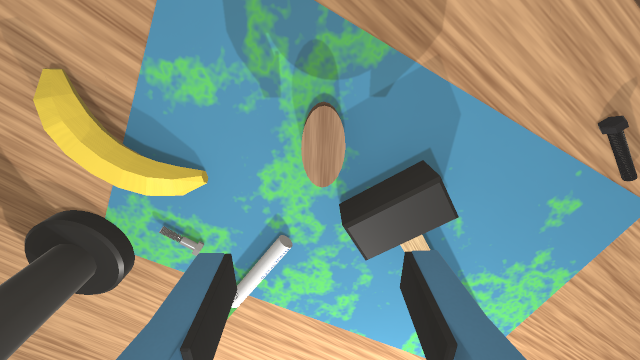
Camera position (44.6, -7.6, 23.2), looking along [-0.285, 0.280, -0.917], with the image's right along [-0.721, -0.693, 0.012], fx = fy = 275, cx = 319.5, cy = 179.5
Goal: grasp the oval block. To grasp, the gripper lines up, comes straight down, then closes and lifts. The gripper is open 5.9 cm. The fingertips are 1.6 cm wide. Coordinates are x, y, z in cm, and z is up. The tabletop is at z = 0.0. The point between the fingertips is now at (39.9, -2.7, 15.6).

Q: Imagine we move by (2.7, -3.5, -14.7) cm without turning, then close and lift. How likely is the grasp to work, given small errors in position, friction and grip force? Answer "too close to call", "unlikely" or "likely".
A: unlikely

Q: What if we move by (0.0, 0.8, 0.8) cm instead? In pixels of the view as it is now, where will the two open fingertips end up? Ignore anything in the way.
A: (214, 301) and (389, 299)

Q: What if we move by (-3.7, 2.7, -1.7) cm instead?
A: (273, 320) and (397, 318)

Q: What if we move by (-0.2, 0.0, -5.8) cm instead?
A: (266, 198) and (373, 197)

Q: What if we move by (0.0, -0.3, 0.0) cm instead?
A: (239, 267) and (407, 264)

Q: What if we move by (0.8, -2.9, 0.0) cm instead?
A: (268, 205) and (455, 203)

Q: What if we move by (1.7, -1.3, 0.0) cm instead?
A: (215, 219) and (398, 217)

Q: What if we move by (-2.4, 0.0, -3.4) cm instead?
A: (292, 248) and (412, 247)
